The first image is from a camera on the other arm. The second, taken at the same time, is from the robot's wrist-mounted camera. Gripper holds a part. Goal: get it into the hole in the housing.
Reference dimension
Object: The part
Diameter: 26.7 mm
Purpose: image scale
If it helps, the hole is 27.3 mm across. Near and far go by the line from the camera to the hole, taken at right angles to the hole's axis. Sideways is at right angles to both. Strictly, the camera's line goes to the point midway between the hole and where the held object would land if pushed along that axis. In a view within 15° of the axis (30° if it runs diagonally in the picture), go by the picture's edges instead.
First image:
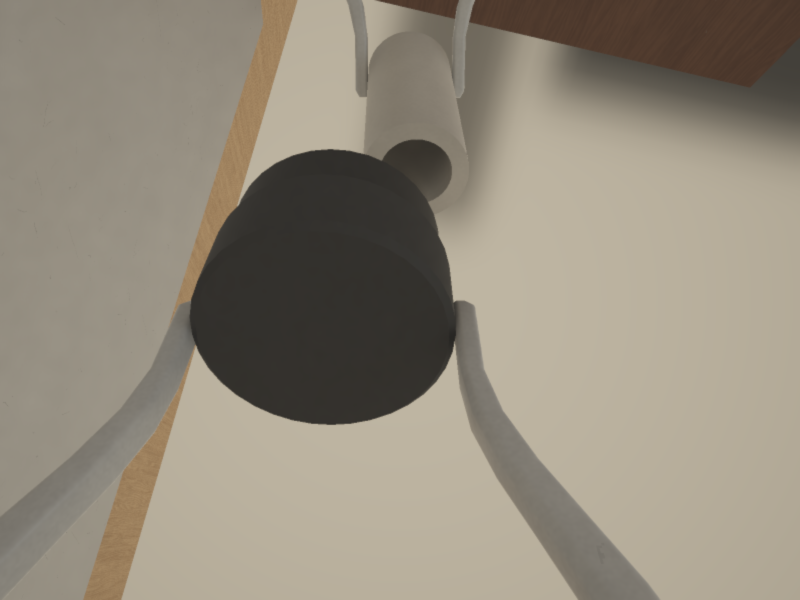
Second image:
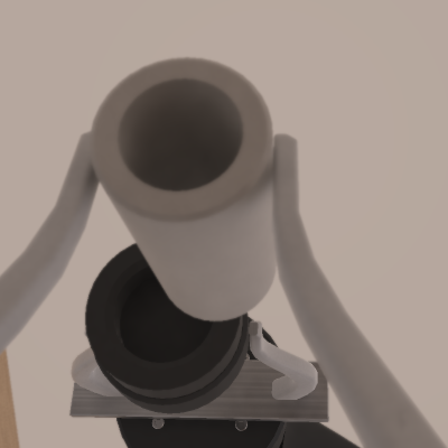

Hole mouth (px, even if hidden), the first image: (337, 244)
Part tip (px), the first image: (415, 172)
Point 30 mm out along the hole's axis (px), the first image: (346, 178)
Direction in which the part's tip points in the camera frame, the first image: [0.01, 0.65, -0.76]
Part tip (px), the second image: (217, 261)
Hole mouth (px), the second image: (163, 309)
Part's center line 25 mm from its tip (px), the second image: (207, 225)
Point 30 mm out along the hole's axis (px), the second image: (146, 273)
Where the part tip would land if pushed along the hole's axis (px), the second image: (226, 305)
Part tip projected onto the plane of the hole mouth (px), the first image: (419, 249)

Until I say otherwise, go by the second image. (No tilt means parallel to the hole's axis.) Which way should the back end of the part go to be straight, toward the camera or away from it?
Away from the camera, by 3°.

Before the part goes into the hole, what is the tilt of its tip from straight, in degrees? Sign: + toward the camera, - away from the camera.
-3°

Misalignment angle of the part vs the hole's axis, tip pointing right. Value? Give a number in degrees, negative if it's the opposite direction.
2

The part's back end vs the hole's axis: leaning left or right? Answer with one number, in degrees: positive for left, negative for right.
2

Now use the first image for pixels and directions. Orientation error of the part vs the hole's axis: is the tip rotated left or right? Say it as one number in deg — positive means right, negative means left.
1

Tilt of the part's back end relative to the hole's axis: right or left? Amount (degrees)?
1° left

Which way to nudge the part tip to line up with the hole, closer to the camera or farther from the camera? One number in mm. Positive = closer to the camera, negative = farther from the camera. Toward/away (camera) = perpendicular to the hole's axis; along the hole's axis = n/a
0.2
